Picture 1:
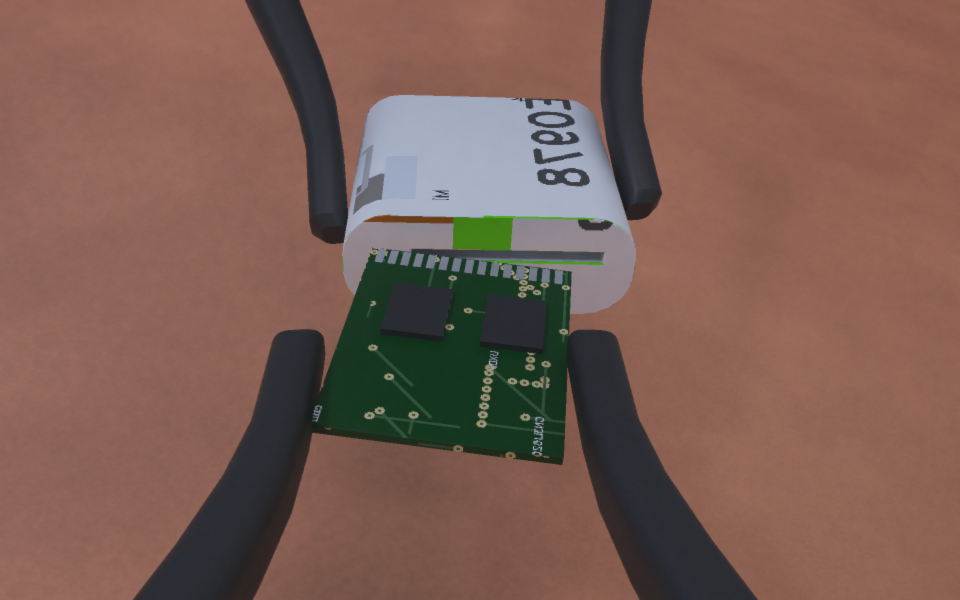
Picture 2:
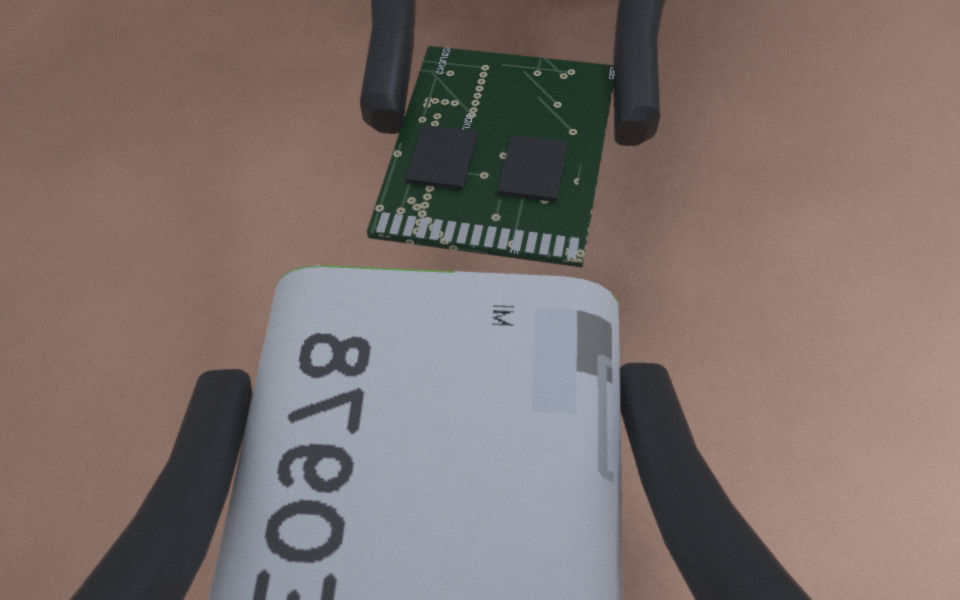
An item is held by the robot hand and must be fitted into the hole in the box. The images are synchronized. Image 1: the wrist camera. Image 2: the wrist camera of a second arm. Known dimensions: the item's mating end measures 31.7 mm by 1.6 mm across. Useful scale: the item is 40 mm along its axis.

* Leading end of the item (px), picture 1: (471, 262)
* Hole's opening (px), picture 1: (507, 256)
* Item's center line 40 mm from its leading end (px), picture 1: (435, 445)
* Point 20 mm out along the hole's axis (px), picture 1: (515, 331)
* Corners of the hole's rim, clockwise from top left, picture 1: (411, 249), (604, 253), (602, 263), (411, 259)
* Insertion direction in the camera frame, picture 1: [-0.03, -0.59, 0.80]
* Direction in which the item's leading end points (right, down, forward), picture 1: [0.10, -0.59, 0.80]
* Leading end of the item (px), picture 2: (473, 250)
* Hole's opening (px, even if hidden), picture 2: (426, 299)
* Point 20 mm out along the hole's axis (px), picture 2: (438, 189)
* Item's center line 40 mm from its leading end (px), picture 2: (521, 58)
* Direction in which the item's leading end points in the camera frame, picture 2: [-0.20, 0.83, -0.53]
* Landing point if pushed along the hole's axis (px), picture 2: (469, 289)
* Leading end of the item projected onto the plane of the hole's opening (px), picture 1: (470, 240)
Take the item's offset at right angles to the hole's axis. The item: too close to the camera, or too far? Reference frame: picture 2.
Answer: Too close
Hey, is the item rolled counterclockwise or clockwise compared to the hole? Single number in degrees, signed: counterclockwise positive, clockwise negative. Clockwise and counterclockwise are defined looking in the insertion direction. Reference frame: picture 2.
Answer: -1.9
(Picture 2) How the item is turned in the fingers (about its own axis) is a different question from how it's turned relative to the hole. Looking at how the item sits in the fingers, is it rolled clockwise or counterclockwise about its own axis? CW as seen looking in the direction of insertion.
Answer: Clockwise
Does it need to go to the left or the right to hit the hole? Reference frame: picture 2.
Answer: left
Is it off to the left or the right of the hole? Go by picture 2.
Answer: right
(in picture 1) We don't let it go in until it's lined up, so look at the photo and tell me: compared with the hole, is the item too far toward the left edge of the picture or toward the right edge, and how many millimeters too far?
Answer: Toward the left edge, 6 mm
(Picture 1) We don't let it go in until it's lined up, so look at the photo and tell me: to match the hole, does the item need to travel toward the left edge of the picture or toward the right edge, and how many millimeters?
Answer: Toward the right edge, 6 mm
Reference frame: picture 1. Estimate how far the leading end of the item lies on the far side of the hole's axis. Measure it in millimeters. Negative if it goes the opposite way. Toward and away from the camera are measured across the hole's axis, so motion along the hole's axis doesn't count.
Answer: -4
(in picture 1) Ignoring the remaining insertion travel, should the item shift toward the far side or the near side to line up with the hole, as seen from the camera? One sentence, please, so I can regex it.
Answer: It should shift toward the far side.
